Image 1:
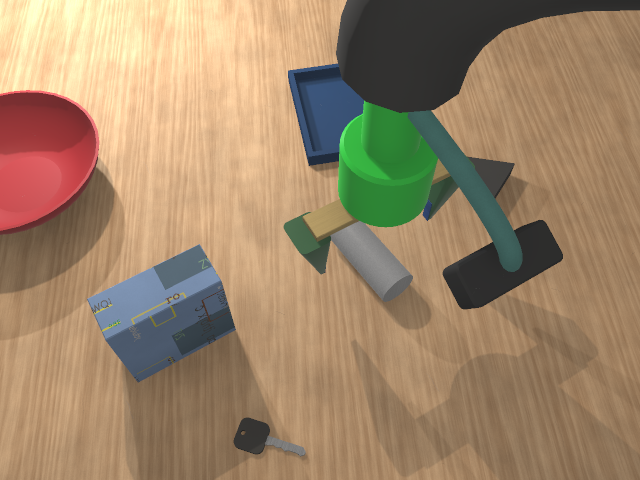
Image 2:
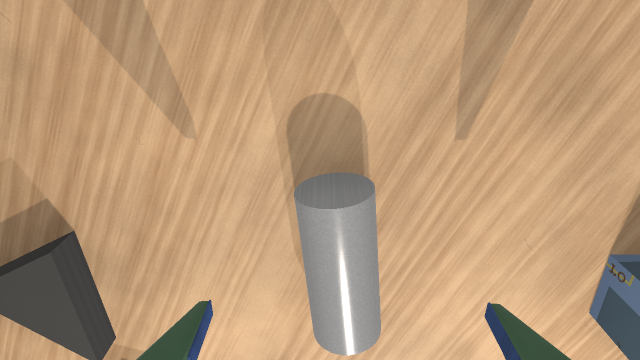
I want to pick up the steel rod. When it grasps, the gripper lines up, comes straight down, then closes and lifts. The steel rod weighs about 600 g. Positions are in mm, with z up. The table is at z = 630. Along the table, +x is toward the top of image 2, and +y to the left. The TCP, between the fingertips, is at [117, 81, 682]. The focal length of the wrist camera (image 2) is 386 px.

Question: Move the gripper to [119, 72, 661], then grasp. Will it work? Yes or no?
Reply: No

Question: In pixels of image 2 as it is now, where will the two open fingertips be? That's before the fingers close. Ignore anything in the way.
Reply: [245, 268] and [489, 270]

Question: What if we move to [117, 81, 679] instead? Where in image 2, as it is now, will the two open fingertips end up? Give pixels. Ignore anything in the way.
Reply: [214, 299] and [482, 301]

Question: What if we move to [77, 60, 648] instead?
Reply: [280, 318] and [488, 320]

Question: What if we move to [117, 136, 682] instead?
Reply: [71, 305] and [343, 308]

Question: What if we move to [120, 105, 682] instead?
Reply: [150, 299] and [425, 301]
